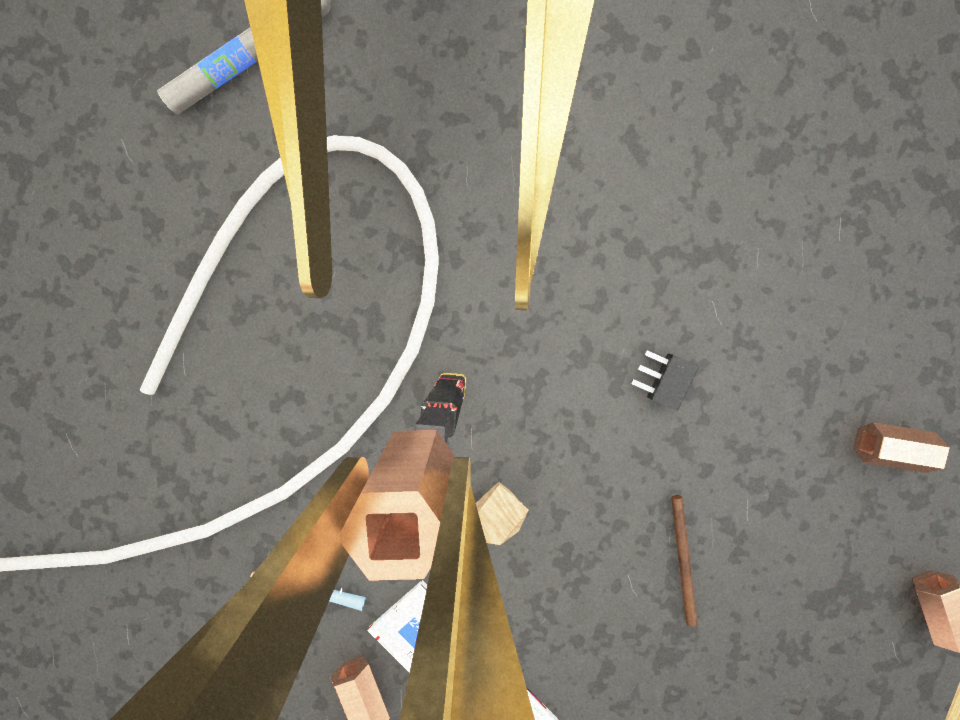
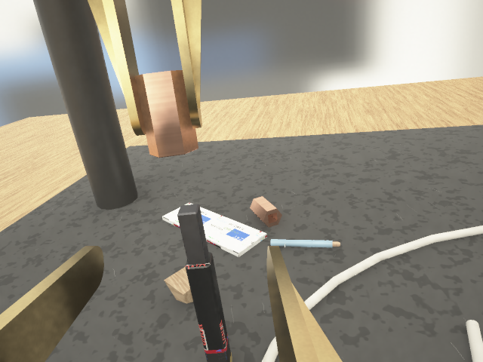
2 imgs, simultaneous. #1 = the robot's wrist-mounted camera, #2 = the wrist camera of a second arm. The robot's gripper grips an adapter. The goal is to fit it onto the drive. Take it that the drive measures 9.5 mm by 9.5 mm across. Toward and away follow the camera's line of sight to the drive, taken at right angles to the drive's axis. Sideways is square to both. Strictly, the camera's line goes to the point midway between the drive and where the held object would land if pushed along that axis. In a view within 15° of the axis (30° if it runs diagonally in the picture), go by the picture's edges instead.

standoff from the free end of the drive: 29.3 mm
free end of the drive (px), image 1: (428, 440)
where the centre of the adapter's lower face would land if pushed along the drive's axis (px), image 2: (186, 210)
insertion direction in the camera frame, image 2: [0.12, 0.91, 0.40]
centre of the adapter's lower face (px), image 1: (417, 464)
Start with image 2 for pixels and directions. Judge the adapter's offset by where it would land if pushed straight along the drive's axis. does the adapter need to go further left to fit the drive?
no
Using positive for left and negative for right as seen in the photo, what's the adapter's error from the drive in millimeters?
+0.9 mm
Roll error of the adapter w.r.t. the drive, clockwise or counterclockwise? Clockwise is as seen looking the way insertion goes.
counterclockwise
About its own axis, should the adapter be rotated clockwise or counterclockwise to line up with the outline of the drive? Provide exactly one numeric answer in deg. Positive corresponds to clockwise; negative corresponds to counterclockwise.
7
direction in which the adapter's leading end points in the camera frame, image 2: [0.12, 0.95, 0.29]
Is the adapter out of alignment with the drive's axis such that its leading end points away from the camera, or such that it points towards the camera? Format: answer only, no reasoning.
towards
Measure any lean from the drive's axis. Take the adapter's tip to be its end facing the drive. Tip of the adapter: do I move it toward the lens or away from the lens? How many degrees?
Away from the lens, 6°
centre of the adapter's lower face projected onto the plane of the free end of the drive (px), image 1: (430, 435)
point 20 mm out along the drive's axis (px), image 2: (180, 169)
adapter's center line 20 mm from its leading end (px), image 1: (404, 503)
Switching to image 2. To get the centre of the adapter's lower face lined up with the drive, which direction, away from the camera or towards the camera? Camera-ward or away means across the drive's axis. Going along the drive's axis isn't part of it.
away
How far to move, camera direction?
1.6 mm away from the camera.
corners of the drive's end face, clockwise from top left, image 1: (416, 427), (442, 429), (440, 454), (414, 452)
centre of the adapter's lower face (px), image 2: (174, 151)
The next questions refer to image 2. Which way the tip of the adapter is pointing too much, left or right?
It points too much to the left.
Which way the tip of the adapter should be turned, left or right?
It should be turned to the right.
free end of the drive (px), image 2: (188, 208)
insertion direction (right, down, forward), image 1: [-0.01, -0.11, 0.99]
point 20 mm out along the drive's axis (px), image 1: (420, 460)
